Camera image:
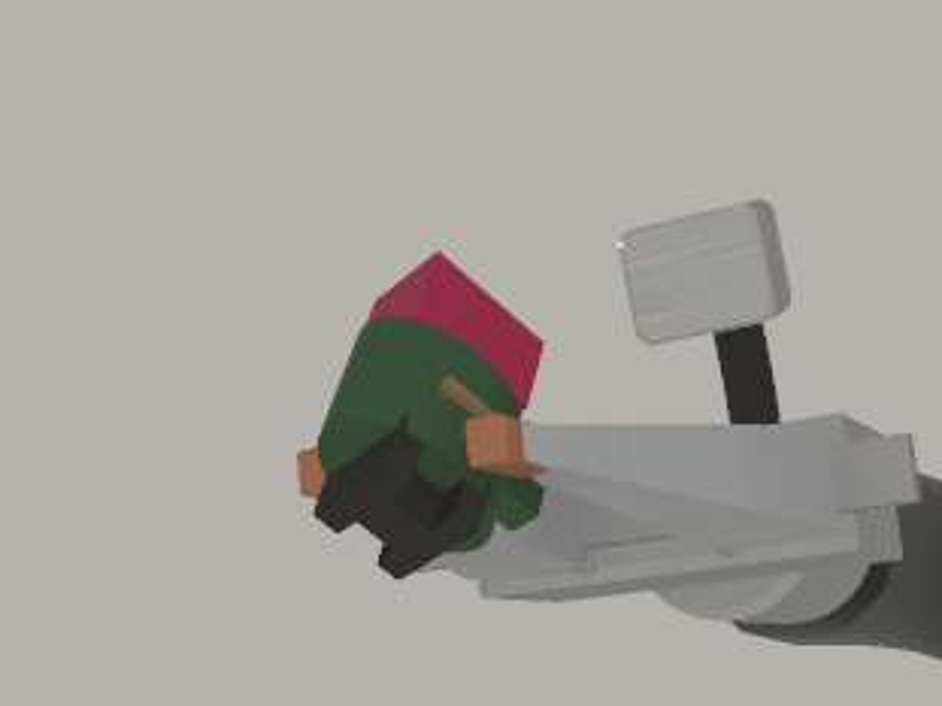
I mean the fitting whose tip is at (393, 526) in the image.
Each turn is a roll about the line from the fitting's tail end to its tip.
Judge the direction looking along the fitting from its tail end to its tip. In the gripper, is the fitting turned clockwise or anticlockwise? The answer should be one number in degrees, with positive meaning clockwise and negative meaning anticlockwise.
24
